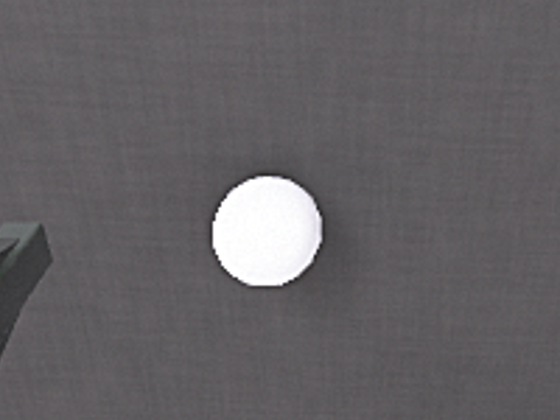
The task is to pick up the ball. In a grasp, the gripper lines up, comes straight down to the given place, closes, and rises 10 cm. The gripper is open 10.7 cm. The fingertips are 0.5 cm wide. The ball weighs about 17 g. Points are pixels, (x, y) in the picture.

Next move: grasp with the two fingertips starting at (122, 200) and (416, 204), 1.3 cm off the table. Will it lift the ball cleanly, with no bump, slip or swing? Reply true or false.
true
